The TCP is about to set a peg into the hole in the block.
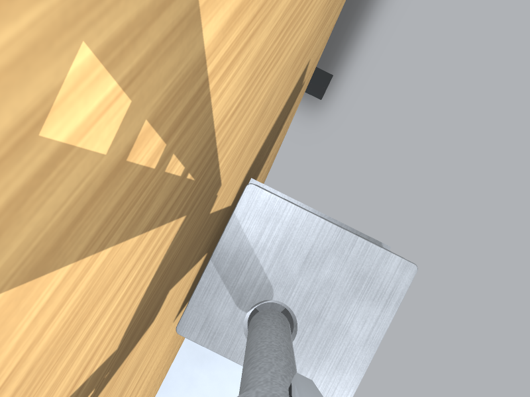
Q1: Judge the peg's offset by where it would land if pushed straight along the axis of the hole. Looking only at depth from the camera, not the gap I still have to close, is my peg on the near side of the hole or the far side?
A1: It's on the near side.
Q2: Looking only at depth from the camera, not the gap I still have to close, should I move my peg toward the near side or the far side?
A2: Toward the far side.
